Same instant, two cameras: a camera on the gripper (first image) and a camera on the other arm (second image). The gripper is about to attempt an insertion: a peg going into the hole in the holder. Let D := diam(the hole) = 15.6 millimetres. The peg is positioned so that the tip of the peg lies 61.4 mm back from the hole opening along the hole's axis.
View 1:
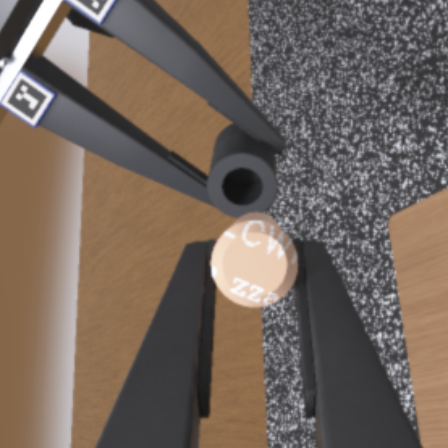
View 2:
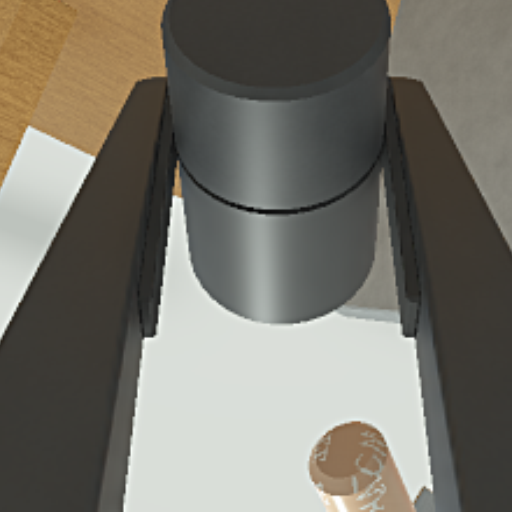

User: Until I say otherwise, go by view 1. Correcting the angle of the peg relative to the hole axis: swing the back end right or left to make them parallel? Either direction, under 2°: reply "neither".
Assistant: neither
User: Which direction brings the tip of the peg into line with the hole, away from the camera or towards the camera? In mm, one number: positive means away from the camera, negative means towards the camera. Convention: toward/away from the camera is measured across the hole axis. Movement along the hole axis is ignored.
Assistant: 8.9
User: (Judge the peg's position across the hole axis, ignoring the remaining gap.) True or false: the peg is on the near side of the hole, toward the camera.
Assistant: True
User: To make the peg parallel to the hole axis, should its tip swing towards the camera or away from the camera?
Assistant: Towards
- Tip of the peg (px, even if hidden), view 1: (255, 238)
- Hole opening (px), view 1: (242, 186)
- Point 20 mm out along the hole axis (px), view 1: (241, 208)
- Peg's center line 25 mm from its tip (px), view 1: (255, 243)
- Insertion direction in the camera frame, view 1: [0.03, -0.36, 0.93]
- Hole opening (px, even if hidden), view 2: (282, 241)
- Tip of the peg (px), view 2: (344, 450)
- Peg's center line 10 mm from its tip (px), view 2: (360, 486)
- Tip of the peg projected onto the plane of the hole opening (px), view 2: (353, 245)
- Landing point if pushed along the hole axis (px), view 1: (256, 165)
